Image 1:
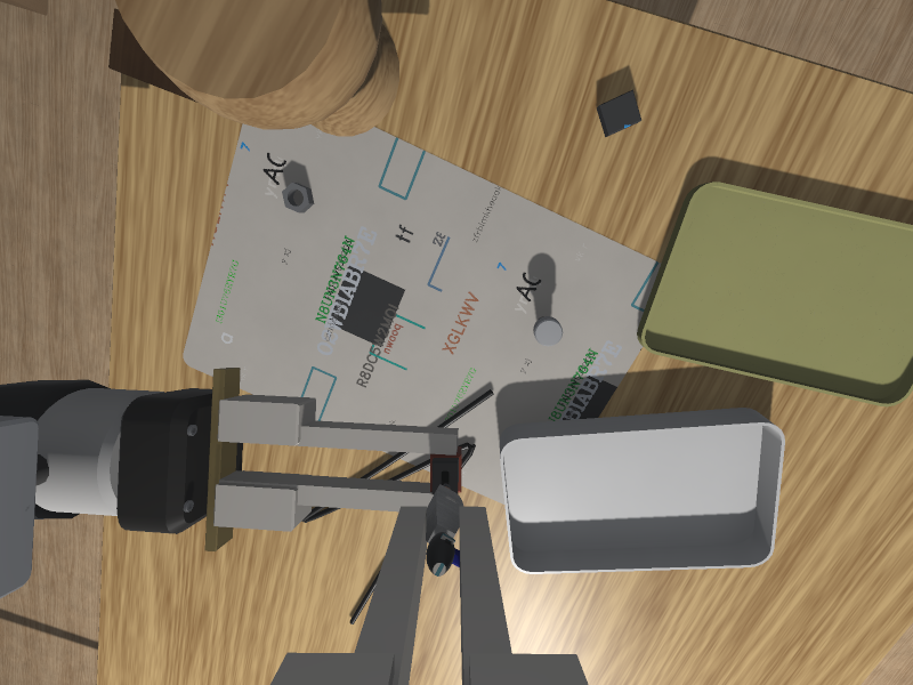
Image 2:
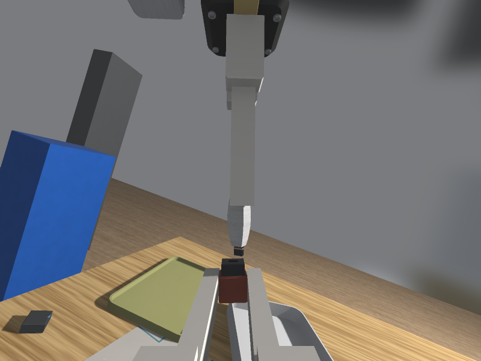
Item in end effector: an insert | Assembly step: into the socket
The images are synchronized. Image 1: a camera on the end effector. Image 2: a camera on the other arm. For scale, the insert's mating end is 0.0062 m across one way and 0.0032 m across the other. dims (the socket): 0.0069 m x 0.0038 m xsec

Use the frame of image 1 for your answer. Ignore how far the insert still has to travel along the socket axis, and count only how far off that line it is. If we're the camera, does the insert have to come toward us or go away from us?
toward us
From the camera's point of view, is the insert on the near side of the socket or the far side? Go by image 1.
The far side.
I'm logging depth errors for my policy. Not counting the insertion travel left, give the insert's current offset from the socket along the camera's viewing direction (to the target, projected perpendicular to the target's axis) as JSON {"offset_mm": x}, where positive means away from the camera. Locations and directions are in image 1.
{"offset_mm": 3.8}
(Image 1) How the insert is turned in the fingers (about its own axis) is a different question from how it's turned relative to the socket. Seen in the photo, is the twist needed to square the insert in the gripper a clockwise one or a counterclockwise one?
It's a counterclockwise twist.
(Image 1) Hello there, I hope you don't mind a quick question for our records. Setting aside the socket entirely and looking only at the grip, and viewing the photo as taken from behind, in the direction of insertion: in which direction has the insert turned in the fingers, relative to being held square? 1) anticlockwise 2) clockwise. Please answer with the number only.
2
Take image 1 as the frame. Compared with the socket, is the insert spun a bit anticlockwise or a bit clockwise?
clockwise
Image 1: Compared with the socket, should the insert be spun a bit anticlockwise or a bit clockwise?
anticlockwise
